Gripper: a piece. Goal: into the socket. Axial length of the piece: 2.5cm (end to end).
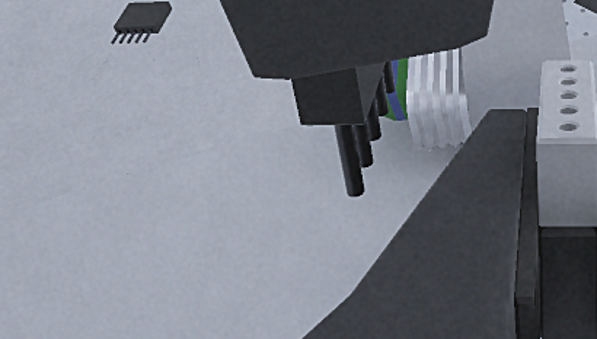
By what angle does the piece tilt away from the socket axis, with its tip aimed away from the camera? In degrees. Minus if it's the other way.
11
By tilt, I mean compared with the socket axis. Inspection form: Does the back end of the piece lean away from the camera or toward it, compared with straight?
The back end leans 11° toward the camera.
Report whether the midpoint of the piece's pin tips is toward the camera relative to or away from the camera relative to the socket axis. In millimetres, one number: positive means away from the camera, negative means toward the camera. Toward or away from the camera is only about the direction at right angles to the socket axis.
-9.8
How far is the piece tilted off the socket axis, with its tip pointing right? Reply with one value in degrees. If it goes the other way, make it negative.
1
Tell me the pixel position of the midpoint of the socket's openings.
x=567, y=94
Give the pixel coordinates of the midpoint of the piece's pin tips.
x=373, y=136
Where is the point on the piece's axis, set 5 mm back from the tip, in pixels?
x=365, y=87
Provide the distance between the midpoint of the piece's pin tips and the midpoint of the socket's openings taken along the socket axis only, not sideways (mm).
1.5 mm
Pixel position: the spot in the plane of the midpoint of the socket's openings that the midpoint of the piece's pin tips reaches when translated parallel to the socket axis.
x=375, y=152
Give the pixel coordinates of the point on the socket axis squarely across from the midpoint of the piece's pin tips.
x=567, y=80
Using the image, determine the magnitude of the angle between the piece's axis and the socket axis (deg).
11°
